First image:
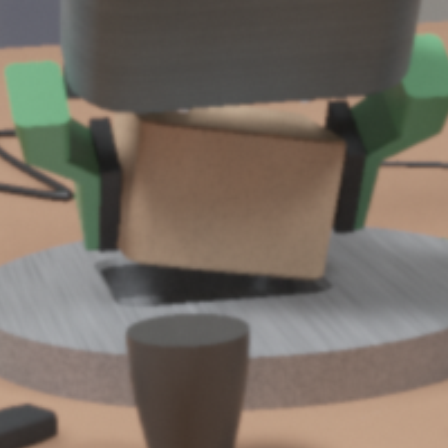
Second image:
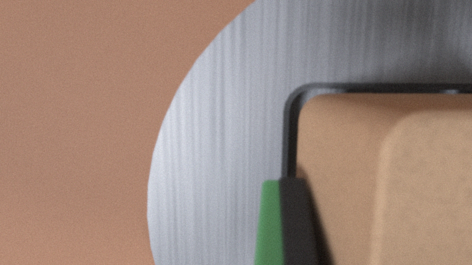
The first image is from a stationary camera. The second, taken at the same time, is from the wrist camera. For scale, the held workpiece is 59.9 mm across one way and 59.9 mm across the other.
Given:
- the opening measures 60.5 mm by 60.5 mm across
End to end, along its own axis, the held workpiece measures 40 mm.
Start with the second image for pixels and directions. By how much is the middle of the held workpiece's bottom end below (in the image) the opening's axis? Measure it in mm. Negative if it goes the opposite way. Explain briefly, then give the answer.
Leading end at (397, 200), opening at (387, 190)
Gap along the axis ≈ 7.6 mm
Pushed straight in, it lands at (387, 191)
Its miss has a component of 0.5 px toward the bottom of the picture
Scale that way ≈ 3.15 px/mm
Offset = 0.5 / 3.15 = 0.2 mm
Answer: 0.2

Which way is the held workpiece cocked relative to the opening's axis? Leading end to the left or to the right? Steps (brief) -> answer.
Leading end at (397, 200)
20 mm back along its center line: (451, 234)
If it were straight, that would be at (435, 235)
The difference has a component of 16.5 px to the right
At about 4.67 px/mm, that's 16.5 / 4.67 = 3.5 mm
Its rear end leans asin(3.5 / 20) = 10° that way, so its leading end points to the left
Answer: left
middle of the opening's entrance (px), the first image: (208, 274)
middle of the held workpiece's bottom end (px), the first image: (208, 250)
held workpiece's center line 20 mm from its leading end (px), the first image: (218, 184)
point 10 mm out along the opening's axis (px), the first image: (208, 242)
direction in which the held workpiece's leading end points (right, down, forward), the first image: [-0.12, 0.92, 0.36]
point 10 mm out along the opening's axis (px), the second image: (402, 203)
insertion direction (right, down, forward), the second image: [0.06, -0.19, 0.98]
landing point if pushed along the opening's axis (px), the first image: (208, 275)

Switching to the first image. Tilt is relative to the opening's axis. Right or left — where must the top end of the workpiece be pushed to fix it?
It must be pushed to the left.

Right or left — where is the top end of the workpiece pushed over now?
It is pushed over to the right.
